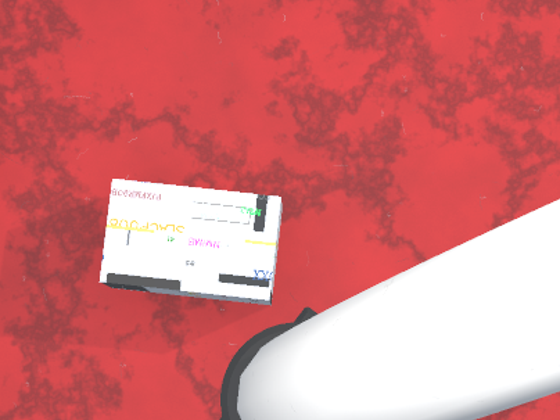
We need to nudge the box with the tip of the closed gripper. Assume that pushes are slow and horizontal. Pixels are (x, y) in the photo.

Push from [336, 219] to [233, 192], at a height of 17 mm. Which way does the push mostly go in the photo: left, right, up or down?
left

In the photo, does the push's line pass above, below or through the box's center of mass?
Above it

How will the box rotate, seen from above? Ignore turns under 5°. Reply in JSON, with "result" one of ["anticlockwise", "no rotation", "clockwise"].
{"result": "anticlockwise"}
